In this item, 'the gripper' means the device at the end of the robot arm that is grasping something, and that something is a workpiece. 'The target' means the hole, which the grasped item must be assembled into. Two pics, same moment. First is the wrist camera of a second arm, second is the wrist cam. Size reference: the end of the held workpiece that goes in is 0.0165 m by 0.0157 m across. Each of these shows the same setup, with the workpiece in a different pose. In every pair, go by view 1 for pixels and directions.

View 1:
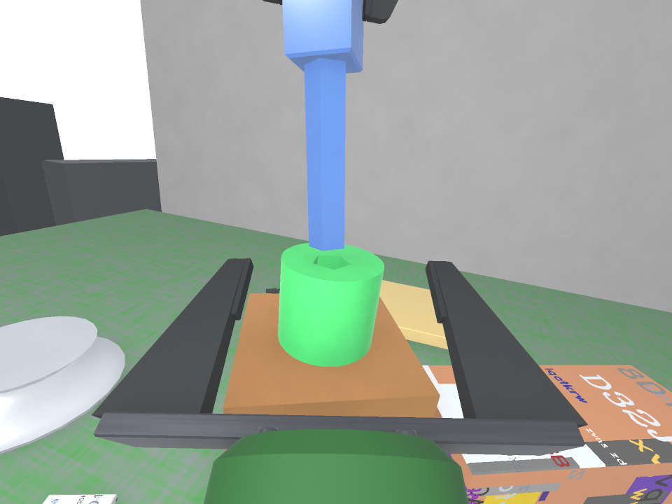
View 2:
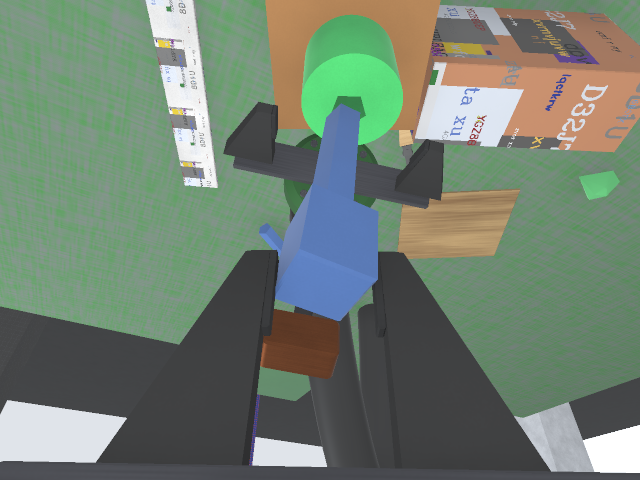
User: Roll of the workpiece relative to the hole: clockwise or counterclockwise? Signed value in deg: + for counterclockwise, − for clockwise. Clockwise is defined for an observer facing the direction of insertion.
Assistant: -24.0

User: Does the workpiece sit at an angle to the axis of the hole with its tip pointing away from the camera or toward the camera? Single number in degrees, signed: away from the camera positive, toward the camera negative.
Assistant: -4.1

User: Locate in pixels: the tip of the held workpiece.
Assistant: x=328, y=245

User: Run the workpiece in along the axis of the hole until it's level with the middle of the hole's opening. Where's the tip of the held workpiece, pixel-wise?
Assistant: x=326, y=261

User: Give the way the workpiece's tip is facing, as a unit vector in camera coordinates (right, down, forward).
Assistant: [0.00, 0.96, 0.27]

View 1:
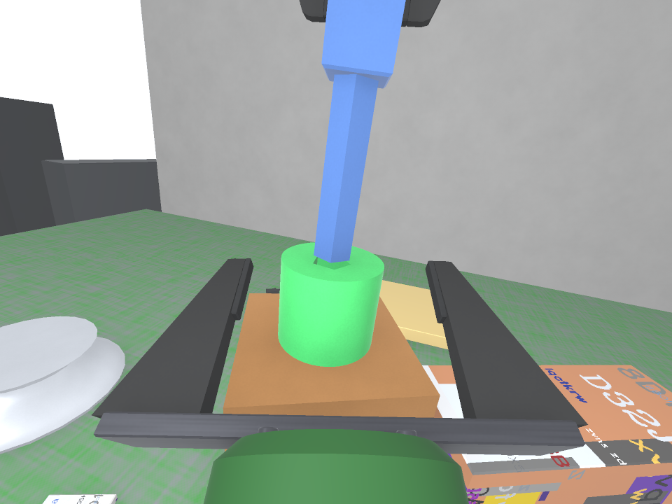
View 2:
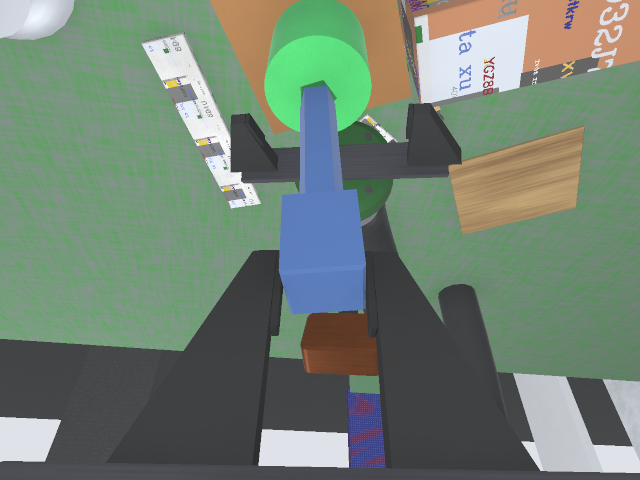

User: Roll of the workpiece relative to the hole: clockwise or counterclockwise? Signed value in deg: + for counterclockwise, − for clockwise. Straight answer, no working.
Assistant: -12.9

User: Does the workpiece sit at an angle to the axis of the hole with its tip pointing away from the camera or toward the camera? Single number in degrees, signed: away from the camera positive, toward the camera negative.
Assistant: 0.8

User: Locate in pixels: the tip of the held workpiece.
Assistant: x=332, y=255

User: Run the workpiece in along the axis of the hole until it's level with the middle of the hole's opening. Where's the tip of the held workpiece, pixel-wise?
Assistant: x=331, y=261

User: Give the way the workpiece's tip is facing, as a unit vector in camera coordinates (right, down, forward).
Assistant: [-0.13, 0.93, 0.35]

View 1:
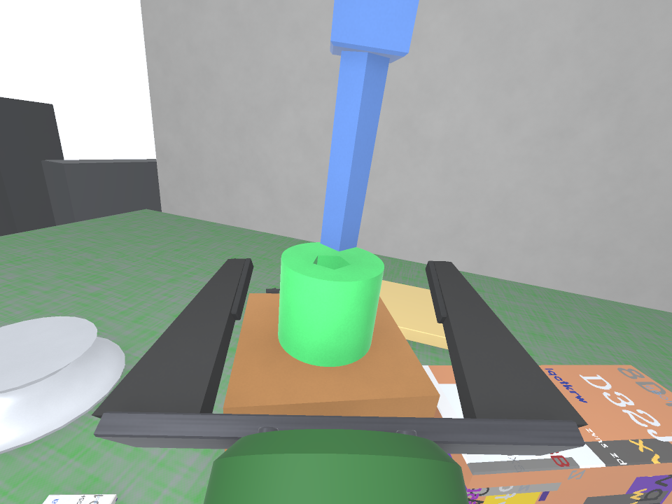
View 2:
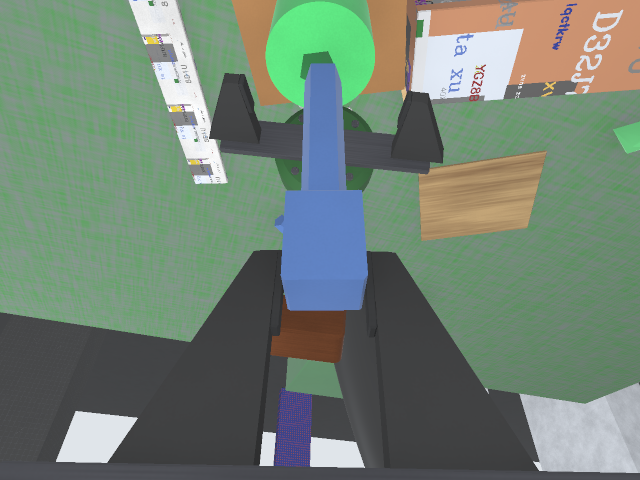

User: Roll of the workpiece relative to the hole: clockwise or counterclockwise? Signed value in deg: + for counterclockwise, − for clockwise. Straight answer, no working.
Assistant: -7.1

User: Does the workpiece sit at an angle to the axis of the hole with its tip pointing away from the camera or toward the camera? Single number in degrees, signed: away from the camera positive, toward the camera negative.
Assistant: 8.1

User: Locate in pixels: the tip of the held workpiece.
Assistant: x=338, y=242

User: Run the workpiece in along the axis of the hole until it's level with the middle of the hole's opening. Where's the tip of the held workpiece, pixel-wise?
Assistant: x=336, y=261

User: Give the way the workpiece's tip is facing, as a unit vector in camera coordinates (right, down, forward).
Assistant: [-0.12, 0.87, 0.47]
